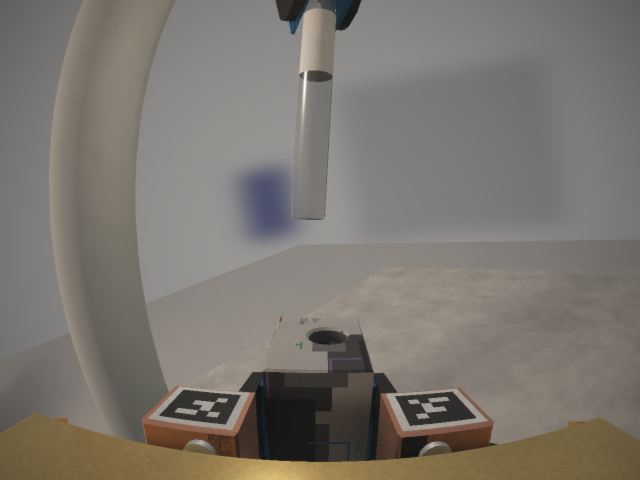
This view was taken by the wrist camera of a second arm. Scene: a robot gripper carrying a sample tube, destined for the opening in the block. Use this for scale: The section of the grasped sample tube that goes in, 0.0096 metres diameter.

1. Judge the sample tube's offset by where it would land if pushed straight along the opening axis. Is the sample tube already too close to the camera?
No
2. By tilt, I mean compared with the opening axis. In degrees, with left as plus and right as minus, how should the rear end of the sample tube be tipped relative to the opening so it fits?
+3°
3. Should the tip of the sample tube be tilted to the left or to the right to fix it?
The tip should be tilted to the right.
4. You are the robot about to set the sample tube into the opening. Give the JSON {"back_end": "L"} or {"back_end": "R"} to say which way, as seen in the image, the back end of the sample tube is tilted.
{"back_end": "R"}
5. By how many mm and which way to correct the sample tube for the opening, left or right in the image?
5.7 mm right
